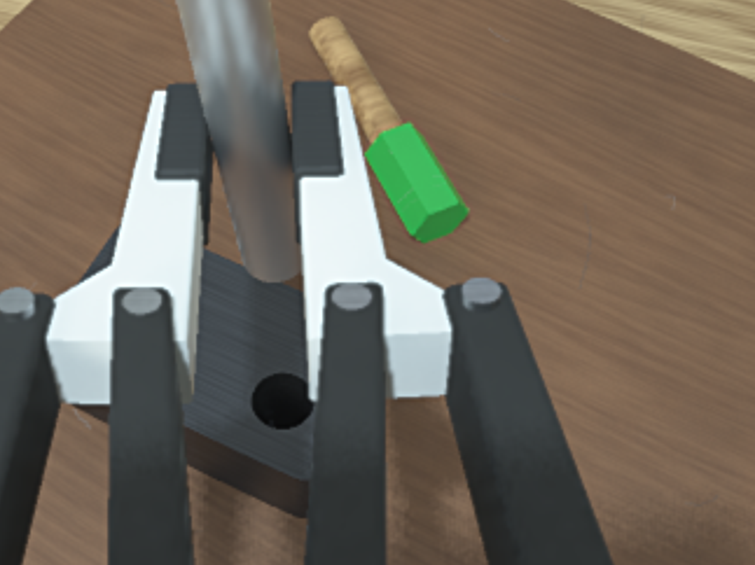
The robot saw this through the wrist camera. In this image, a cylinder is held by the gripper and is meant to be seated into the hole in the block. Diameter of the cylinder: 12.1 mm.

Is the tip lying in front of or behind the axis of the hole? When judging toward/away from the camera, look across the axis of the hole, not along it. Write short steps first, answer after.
Tip at [275, 256], hole at [282, 400]
Gap along the axis ≈ 75.4 mm
Pushed straight in, it lands at [282, 413]
Its miss has a component of 12.8 px toward the viewer
Scale that way ≈ 3.79 px/mm
Offset = 12.8 / 3.79 = 3.4 mm
Final answer: in front

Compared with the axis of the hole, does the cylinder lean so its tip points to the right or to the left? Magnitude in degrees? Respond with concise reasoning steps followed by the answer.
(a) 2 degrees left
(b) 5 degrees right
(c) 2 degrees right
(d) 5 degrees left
Tip at [275, 256]
50 mm back along its center line: [240, 86]
If it were straight, that would be at [269, 81]
The difference has a component of 29.0 px to the left
At about 6.94 px/mm, that's 29.0 / 6.94 = 4.2 mm
Its top leans asin(4.2 / 50) = 5° that way, so its tip points to the right
Final answer: b

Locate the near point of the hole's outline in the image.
[283, 429]
